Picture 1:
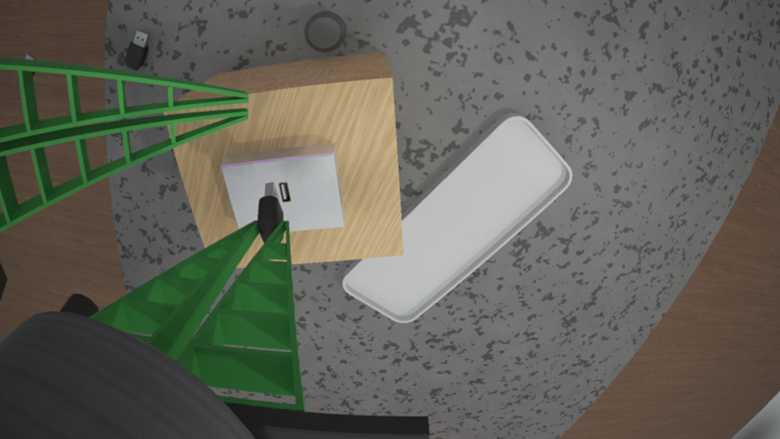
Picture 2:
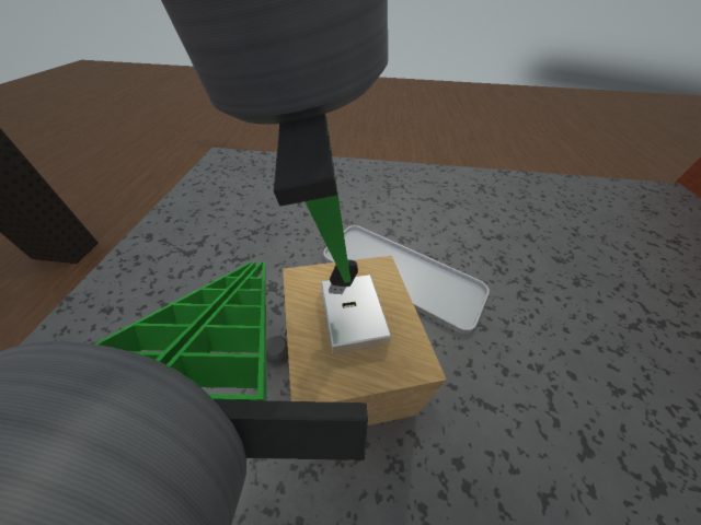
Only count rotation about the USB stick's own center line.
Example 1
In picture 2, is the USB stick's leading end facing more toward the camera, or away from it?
away
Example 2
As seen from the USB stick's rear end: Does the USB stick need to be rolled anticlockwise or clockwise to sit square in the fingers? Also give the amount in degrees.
3.9 degrees clockwise
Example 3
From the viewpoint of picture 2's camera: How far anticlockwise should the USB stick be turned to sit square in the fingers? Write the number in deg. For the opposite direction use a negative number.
-3.9
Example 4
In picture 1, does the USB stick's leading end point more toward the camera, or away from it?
away
